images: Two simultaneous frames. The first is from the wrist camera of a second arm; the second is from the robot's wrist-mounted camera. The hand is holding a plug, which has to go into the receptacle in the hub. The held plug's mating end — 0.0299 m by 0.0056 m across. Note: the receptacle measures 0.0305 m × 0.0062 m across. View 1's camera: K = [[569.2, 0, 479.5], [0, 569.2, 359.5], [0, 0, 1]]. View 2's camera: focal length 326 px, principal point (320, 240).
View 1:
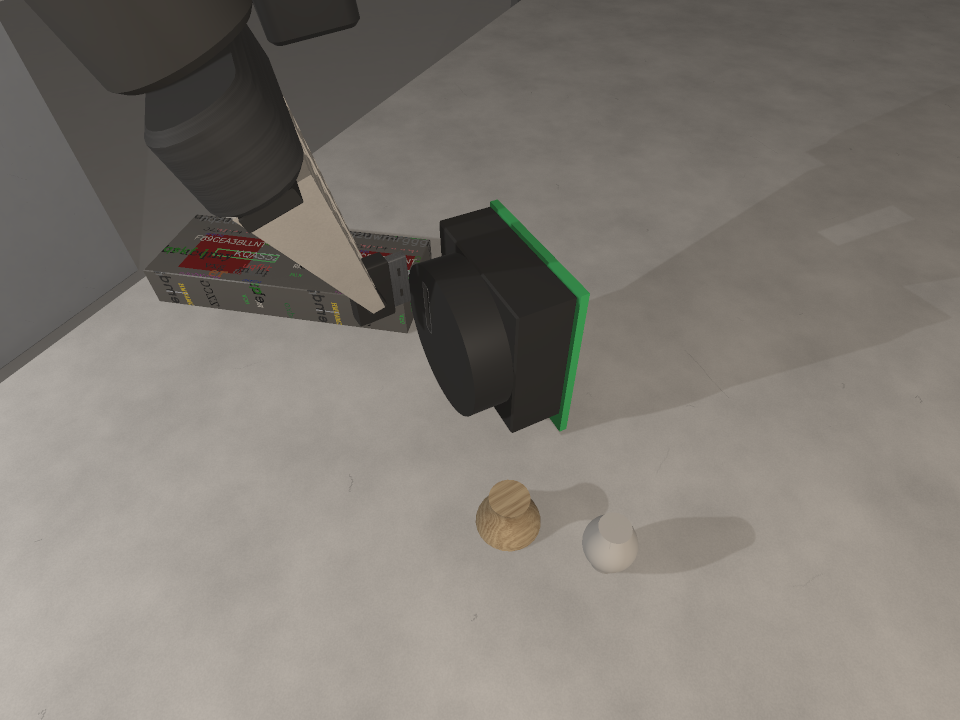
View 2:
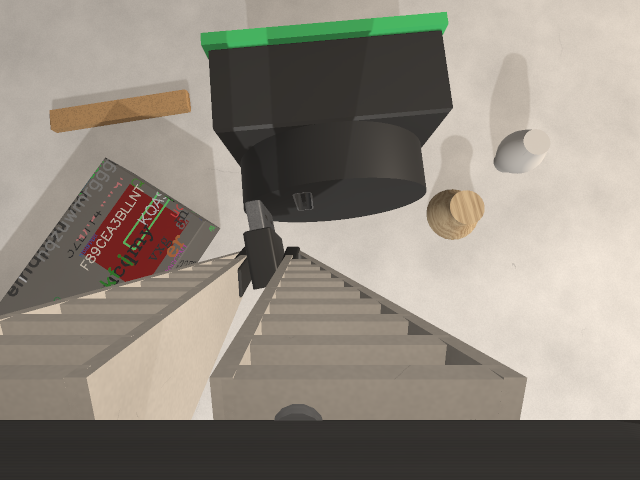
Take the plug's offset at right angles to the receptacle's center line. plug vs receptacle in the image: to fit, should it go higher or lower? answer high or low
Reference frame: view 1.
low
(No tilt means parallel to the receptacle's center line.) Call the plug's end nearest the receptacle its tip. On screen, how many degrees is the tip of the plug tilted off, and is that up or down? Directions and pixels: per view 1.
4°, up
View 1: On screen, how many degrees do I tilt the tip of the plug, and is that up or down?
4°, down
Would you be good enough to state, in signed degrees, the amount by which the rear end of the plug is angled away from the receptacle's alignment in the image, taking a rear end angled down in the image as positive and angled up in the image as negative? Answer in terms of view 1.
+4°
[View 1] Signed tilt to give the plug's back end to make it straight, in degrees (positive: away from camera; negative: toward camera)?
+5°
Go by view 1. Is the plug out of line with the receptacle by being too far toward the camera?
No
